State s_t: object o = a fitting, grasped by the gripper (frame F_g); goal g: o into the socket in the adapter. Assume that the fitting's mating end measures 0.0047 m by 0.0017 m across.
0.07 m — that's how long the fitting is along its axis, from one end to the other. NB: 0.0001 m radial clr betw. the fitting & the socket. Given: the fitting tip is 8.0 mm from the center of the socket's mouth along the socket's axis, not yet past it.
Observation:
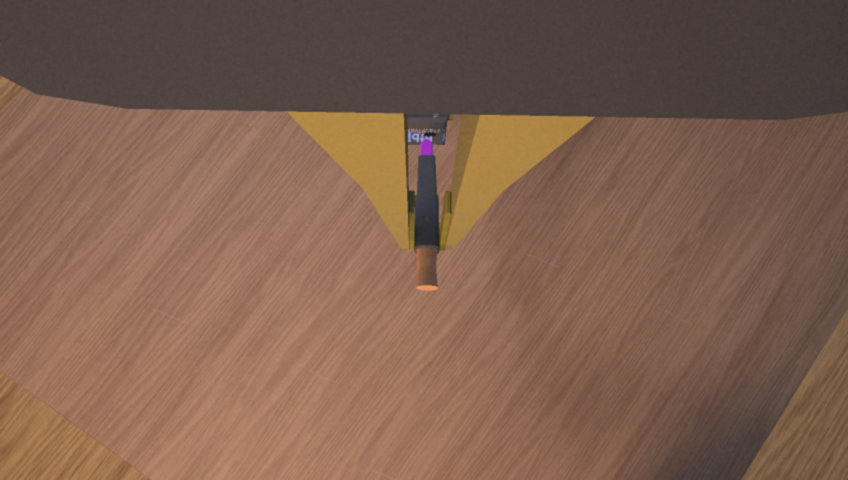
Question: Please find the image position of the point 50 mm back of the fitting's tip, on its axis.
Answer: (427, 239)
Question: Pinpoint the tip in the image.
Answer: (426, 139)
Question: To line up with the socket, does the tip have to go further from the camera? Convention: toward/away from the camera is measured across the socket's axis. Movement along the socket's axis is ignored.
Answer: yes
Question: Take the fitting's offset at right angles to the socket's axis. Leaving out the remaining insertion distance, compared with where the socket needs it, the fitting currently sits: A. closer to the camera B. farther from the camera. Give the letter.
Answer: A
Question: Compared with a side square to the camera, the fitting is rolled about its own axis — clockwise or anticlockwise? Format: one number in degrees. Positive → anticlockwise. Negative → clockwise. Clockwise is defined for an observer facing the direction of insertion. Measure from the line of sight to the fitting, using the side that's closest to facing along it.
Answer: -2
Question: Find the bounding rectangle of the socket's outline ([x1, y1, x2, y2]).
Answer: [424, 132, 436, 136]
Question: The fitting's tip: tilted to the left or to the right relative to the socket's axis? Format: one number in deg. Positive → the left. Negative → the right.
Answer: -5
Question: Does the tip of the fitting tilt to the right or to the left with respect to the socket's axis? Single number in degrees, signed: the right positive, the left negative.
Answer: 5
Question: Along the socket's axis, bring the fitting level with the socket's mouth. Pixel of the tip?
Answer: (425, 127)
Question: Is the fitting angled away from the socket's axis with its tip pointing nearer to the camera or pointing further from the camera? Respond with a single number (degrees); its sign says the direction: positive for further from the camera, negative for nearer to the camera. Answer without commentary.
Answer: -3
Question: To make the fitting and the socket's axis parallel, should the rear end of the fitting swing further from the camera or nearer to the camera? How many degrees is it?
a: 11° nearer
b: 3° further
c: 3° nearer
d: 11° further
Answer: c
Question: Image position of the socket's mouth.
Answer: (430, 134)
